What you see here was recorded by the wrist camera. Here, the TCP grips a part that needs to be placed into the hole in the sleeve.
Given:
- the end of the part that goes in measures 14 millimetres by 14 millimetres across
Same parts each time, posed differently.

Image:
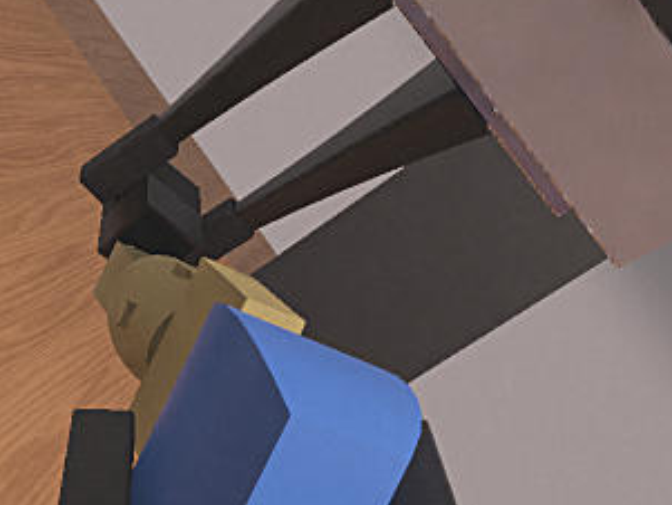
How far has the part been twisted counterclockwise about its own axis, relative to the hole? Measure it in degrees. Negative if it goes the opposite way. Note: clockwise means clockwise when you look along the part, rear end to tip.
13

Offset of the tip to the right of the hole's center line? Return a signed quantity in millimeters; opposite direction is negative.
-4.9

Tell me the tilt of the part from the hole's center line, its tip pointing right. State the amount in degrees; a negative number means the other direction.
-15

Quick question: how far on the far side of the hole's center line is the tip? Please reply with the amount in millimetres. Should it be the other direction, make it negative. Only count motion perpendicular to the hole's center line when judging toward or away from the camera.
5.4

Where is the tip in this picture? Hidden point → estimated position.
x=129, y=275

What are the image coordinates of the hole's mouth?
x=150, y=249

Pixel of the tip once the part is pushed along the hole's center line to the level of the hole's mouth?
x=129, y=267

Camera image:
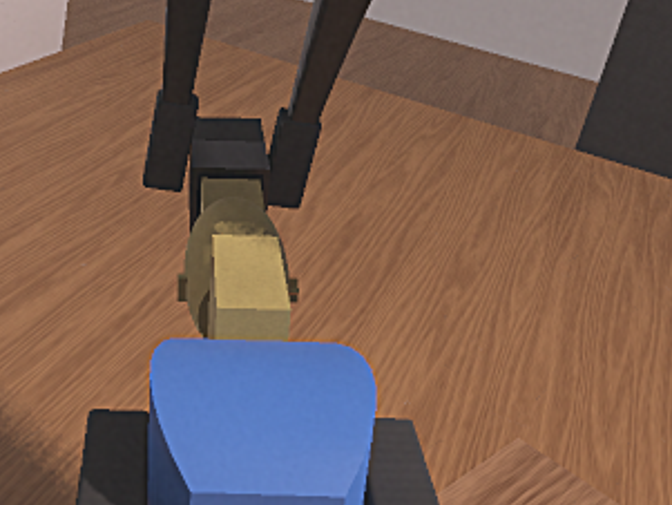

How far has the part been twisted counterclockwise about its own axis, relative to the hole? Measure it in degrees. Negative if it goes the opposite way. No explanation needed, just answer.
0

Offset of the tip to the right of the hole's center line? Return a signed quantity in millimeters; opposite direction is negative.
0.0

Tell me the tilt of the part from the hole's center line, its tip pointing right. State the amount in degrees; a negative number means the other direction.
0

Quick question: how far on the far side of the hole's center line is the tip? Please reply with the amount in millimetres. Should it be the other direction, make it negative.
0.0

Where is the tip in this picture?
x=229, y=203

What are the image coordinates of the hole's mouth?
x=229, y=203

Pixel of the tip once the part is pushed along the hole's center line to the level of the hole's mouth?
x=229, y=203

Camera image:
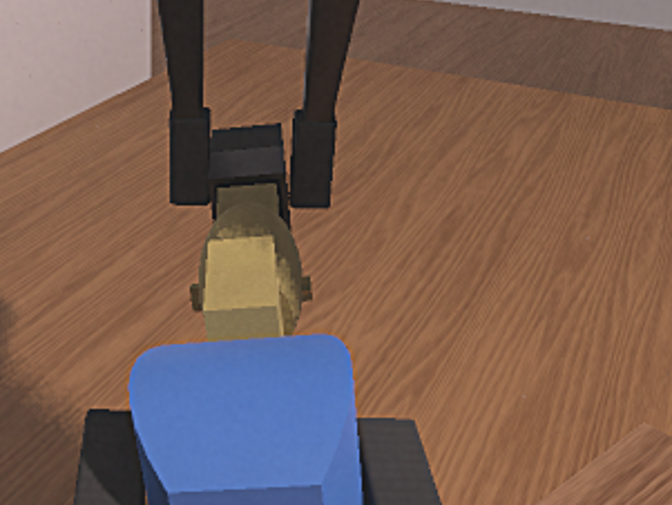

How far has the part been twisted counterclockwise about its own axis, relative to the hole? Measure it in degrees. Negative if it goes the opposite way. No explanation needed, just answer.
0

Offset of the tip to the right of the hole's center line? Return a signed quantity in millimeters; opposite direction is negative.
0.0

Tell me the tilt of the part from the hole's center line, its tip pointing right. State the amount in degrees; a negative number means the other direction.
0

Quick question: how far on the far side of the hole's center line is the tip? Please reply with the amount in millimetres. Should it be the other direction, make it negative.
-0.2

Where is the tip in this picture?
x=250, y=210

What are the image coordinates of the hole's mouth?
x=250, y=210

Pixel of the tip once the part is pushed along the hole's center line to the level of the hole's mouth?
x=250, y=209

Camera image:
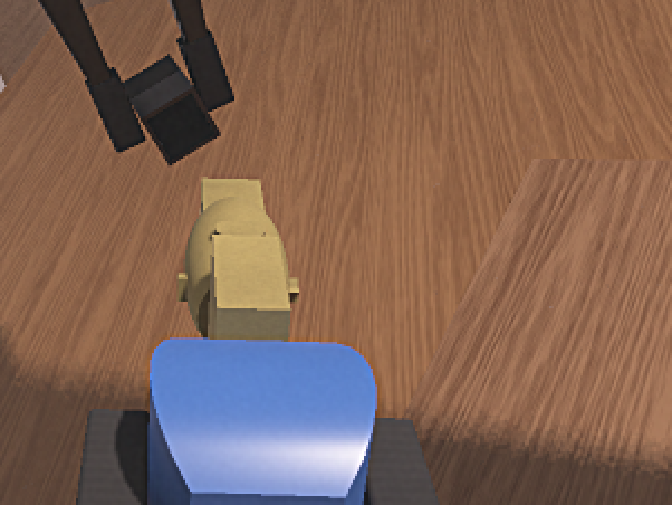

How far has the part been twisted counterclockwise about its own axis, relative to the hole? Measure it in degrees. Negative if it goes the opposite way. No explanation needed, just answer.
-30

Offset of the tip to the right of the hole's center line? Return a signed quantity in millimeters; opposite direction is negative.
-2.9

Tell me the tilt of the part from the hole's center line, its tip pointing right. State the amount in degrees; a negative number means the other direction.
14

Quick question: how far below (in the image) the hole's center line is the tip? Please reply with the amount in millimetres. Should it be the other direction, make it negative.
-4.6

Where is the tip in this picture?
x=229, y=203

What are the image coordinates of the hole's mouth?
x=181, y=127

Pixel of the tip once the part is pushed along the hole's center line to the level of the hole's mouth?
x=171, y=113

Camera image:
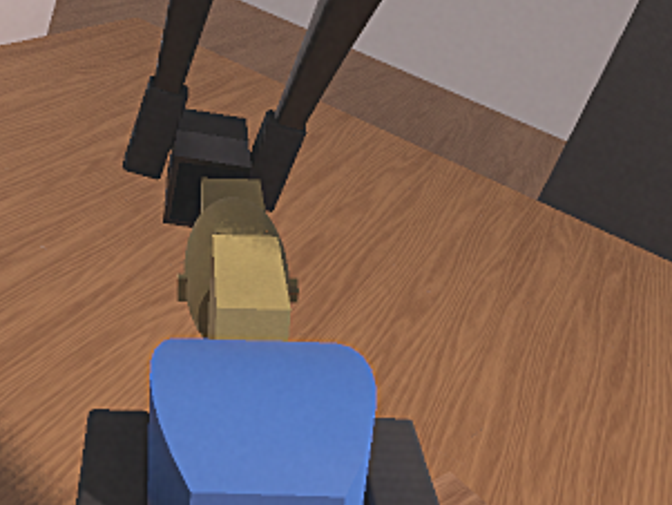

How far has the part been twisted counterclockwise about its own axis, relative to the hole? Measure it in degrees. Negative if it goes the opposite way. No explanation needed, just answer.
8

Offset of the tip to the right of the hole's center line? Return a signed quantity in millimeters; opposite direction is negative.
5.6

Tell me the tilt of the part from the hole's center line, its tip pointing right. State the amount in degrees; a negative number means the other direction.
-1

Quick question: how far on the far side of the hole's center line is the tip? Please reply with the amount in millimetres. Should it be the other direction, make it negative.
1.1

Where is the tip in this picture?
x=229, y=203

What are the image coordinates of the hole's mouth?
x=206, y=195

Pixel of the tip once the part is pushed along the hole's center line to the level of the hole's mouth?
x=229, y=199

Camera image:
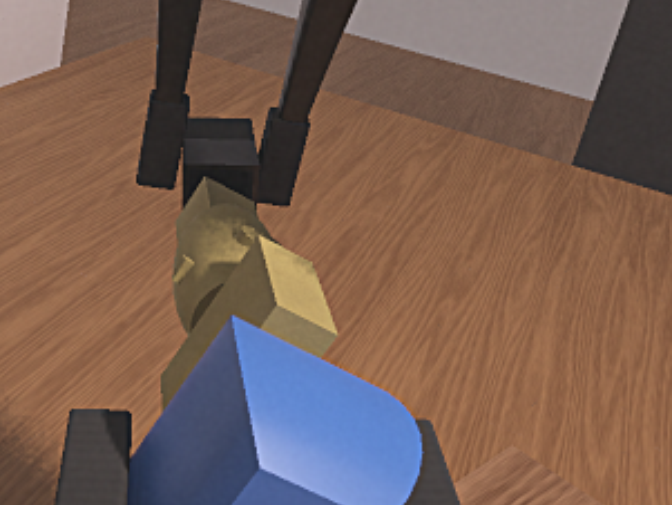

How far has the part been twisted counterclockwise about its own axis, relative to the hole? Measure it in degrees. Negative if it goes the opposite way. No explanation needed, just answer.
-29

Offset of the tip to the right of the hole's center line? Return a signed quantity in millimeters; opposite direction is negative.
-1.6

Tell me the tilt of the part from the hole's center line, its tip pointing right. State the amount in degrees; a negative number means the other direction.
-3

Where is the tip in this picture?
x=214, y=210

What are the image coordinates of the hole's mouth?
x=220, y=198

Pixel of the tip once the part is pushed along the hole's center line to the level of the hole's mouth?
x=213, y=199

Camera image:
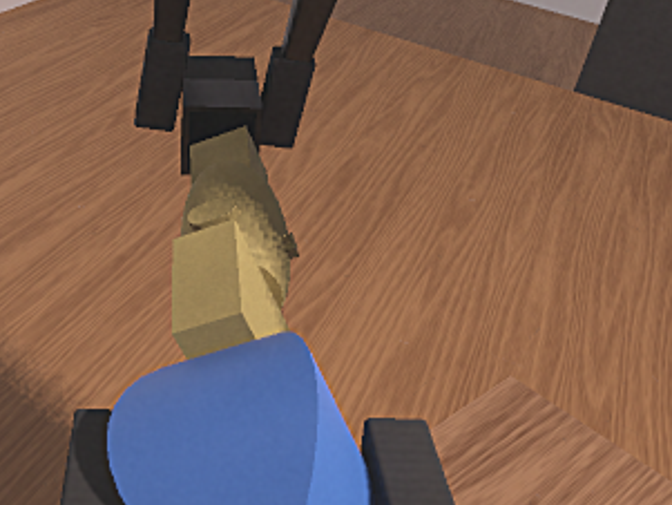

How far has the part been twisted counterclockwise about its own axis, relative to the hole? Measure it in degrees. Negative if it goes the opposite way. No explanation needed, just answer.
25

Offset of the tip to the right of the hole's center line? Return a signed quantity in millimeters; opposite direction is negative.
1.5

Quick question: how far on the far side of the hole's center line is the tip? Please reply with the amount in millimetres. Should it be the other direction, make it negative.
1.6

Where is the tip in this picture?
x=228, y=157

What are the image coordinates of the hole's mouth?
x=221, y=142

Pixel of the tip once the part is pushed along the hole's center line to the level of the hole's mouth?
x=227, y=147

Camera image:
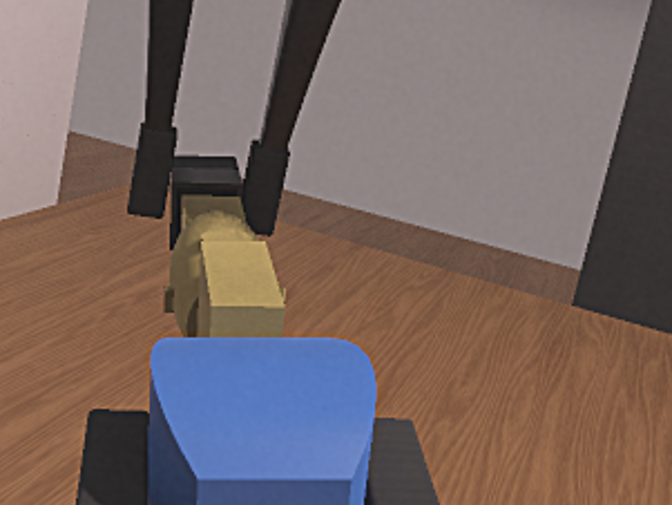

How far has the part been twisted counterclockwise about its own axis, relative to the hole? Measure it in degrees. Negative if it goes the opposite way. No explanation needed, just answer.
0

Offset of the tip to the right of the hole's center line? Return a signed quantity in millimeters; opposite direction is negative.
0.8

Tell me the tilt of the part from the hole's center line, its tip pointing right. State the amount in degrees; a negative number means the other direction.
-2

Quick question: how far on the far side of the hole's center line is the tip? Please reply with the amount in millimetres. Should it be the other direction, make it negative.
-4.2

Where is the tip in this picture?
x=209, y=221

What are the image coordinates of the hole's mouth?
x=205, y=217

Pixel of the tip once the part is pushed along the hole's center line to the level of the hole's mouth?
x=207, y=201
